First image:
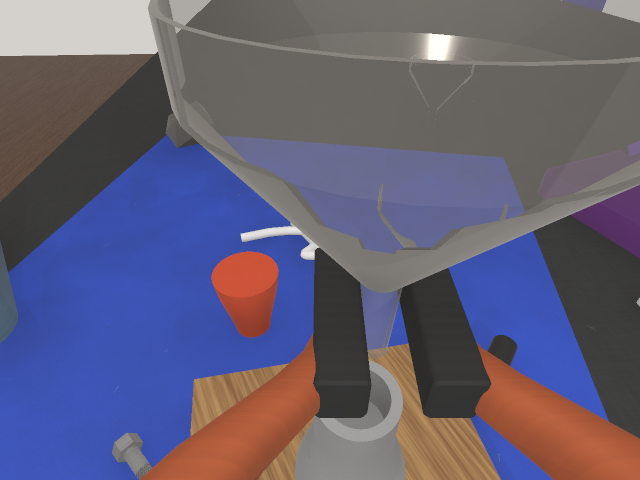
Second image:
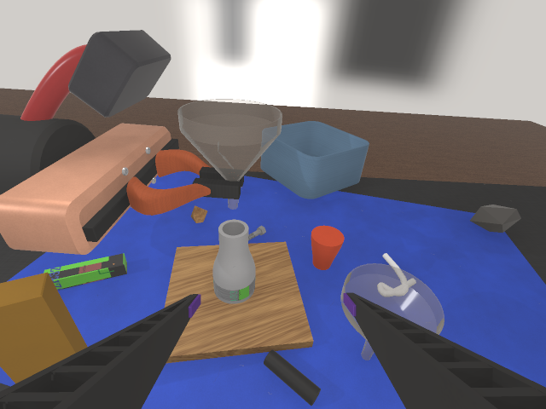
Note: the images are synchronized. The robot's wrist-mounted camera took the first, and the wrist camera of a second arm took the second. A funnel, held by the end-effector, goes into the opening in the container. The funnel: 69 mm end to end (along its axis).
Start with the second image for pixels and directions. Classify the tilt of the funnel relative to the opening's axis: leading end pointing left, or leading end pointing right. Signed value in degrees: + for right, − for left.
0
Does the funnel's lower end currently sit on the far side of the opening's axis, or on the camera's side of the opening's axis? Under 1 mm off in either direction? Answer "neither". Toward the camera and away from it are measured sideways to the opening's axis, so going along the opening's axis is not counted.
Camera's side
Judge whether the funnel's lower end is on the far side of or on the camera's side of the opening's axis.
Camera's side
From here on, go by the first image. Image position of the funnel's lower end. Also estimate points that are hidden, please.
[371, 345]
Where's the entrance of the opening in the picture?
[358, 396]
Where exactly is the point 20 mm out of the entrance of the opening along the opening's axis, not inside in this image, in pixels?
[363, 350]
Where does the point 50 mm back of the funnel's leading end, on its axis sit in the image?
[399, 141]
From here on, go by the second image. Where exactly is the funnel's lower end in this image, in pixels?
[233, 206]
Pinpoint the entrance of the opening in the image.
[233, 228]
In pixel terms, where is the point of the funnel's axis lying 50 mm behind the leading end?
[231, 141]
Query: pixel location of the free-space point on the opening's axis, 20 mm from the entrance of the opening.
[233, 207]
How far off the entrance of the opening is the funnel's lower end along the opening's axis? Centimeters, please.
2.2 cm
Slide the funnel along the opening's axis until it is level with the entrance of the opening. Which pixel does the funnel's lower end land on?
[233, 229]
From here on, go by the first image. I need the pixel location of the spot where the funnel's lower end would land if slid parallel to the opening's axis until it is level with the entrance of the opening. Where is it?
[364, 395]
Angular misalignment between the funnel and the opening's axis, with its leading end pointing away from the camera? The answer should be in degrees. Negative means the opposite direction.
0
